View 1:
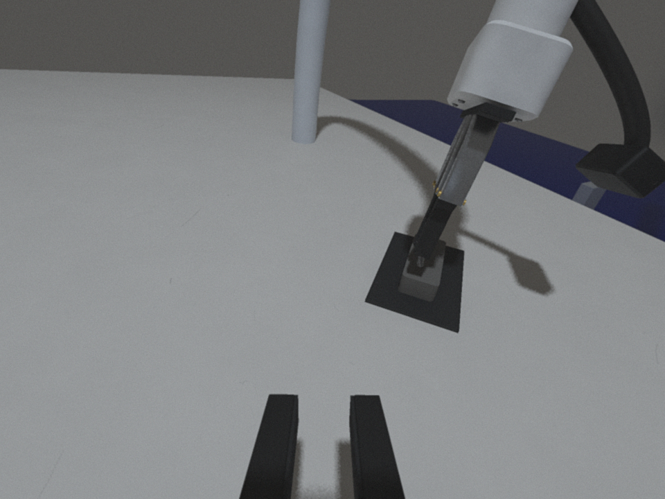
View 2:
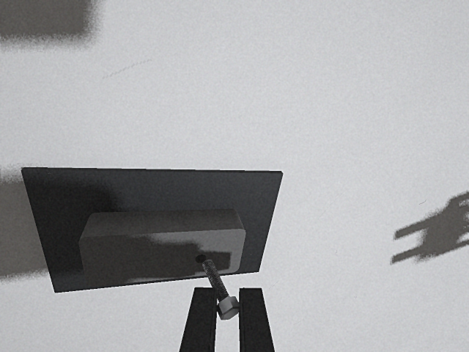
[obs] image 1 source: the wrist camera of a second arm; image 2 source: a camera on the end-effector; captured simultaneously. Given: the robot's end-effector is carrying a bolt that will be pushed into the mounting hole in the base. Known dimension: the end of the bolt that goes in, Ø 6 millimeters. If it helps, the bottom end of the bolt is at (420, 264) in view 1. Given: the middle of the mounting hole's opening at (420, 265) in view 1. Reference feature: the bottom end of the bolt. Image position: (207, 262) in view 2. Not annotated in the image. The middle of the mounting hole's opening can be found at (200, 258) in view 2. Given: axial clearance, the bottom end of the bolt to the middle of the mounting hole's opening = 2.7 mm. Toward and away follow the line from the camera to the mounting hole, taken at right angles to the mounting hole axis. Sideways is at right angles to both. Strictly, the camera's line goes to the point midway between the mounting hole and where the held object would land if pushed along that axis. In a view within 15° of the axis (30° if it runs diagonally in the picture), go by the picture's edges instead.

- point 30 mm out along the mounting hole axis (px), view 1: (429, 239)
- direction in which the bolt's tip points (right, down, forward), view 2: [-0.45, -0.56, 0.69]
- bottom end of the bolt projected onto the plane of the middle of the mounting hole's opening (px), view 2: (206, 259)
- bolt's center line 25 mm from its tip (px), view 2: (226, 304)
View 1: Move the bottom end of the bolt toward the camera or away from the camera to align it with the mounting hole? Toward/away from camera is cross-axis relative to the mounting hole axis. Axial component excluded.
away
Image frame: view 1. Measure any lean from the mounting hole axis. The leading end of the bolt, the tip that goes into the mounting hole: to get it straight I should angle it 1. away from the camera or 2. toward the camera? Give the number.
2
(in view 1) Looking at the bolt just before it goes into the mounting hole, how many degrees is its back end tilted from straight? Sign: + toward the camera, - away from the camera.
+15°
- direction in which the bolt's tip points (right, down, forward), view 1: [0.11, 0.69, 0.72]
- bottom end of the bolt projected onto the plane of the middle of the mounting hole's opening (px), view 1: (419, 267)
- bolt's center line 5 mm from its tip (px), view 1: (420, 261)
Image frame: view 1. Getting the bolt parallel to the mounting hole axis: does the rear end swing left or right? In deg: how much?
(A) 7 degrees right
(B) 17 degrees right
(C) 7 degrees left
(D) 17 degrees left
A
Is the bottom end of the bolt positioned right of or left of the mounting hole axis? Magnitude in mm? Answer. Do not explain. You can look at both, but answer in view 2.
right, 3 mm
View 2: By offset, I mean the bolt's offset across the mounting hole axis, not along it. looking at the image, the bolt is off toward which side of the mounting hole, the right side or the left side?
the right side
